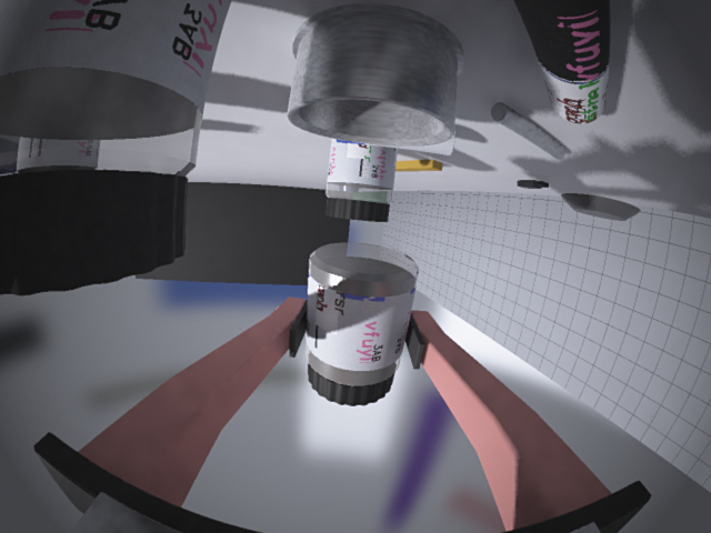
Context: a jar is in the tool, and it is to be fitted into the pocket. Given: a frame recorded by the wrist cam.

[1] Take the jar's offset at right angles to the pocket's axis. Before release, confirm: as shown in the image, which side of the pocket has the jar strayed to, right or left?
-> Right
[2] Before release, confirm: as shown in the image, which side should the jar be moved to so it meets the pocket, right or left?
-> Left
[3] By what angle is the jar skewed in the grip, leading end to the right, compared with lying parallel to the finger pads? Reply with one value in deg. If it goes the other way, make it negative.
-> 0
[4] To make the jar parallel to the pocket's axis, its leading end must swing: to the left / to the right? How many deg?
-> 0°
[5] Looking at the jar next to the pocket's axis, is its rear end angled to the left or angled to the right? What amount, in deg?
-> 0°
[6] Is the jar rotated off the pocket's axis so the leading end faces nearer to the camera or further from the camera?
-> nearer
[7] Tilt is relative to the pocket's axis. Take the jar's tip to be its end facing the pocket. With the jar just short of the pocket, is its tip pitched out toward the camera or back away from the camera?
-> Out toward the camera
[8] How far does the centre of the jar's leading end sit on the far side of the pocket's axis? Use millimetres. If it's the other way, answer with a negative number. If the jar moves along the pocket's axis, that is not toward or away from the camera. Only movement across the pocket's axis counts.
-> +24.0
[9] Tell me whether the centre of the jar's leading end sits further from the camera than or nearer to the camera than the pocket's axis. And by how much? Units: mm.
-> 24.0 mm further
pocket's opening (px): [370, 127]
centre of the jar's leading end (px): [365, 256]
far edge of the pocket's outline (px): [369, 142]
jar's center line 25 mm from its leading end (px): [358, 310]
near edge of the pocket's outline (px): [371, 103]
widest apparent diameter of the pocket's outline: 146 px
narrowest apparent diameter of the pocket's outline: 39 px
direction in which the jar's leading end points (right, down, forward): [0.10, -0.94, -0.33]
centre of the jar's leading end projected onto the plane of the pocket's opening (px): [377, 144]
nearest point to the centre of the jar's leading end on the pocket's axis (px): [355, 267]
